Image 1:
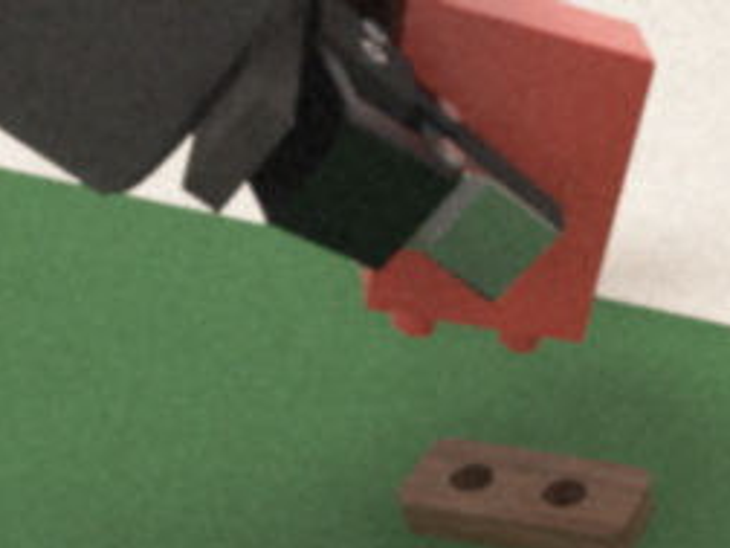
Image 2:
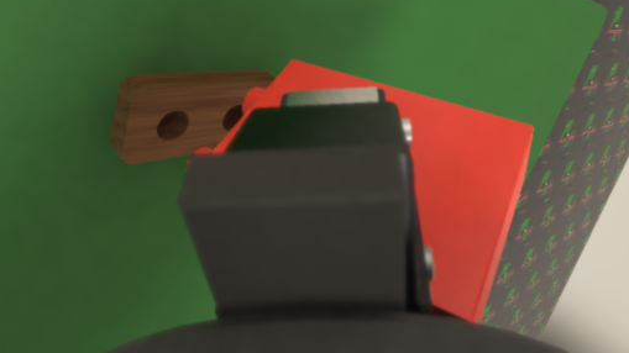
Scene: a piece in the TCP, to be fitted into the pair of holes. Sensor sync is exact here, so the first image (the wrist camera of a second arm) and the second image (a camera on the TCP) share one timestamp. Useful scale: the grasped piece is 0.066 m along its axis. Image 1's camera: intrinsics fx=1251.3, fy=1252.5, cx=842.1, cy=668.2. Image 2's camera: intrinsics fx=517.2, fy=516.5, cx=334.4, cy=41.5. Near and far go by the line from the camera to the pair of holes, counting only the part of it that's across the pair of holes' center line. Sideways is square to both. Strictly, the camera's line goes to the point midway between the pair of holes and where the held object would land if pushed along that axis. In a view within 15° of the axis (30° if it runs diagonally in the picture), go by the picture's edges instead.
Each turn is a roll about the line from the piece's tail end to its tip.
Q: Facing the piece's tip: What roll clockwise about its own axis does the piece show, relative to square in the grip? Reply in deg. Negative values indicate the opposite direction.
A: +5
